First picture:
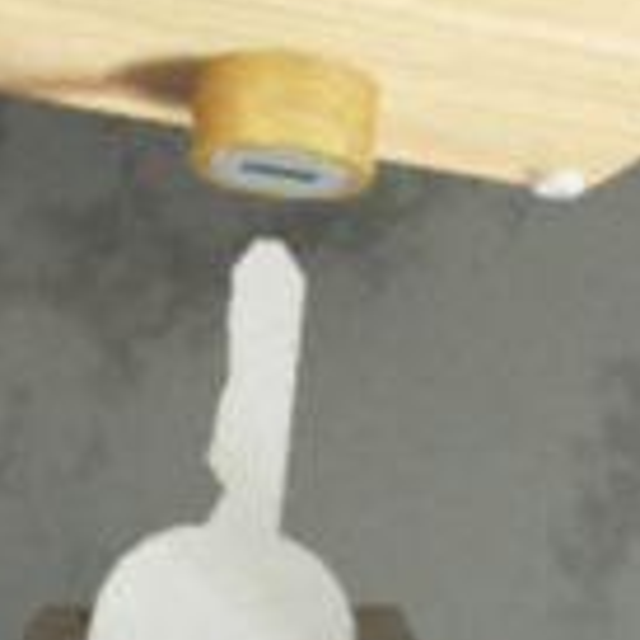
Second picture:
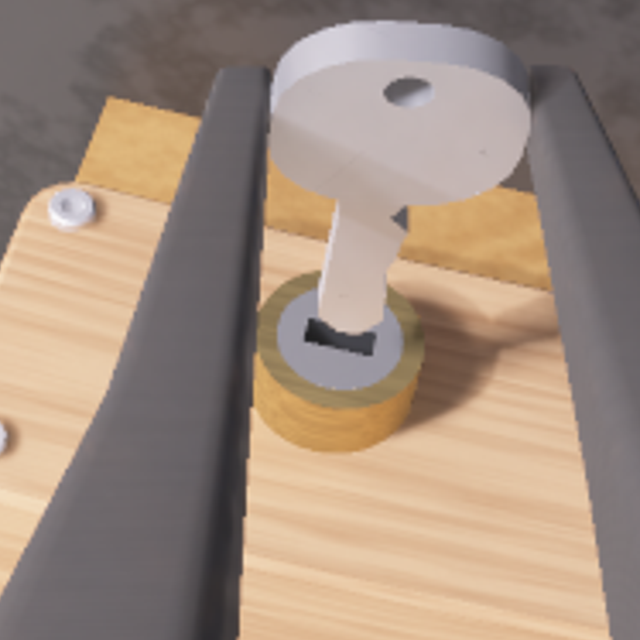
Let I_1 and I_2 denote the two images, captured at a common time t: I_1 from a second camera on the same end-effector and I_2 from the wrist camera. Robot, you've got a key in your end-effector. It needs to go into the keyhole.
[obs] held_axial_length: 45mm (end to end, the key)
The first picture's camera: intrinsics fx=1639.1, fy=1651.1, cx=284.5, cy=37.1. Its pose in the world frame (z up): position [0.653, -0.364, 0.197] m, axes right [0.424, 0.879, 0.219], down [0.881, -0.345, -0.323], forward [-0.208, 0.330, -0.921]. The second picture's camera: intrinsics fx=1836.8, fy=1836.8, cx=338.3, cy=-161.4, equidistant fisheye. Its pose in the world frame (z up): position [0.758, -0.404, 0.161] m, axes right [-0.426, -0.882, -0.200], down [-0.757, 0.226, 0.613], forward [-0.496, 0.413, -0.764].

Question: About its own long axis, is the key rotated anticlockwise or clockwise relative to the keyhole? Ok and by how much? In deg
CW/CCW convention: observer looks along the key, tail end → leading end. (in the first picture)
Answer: anticlockwise, 12°

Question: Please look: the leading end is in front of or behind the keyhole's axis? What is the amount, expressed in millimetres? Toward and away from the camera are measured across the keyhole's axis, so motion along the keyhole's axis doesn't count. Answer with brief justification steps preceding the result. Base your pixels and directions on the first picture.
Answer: The first picture: leading end at (269, 247), keyhole at (278, 171)
The second picture: leading end at (349, 320), keyhole at (340, 337)
Let g be the gap along the axis, d the offset away from the first picture's camera, and s the offset to the right in the first picture
s ≈ -0.1 mm
In the first picture it looks 6.6 mm out along the axis: 0.96 g + 0.28 d = 6.6
In the second picture it looks 1.7 mm out along the axis: 0.57 g + 0.81 d - 0.12 s = 1.7
Solving: g = 7.9 mm, d = -3.5 mm
Answer: in front, 3.5 mm

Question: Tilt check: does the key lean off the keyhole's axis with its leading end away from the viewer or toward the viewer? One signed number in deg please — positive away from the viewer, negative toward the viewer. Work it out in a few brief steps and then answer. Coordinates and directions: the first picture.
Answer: If it were straight, the key would be seen about 77° from end-on
It's seen about 70° from end-on
Its tail end leans 77 - 70 = 7° toward the viewer, so its leading end points away from the viewer
Answer: 7
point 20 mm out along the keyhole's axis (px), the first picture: (253, 393)
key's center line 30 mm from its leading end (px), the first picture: (227, 605)
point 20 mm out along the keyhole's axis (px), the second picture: (364, 215)
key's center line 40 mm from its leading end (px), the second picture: (407, 79)
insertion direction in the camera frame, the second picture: [-0.11, 0.76, 0.64]
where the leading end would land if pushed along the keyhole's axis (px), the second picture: (340, 365)
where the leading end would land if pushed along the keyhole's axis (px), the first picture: (279, 160)
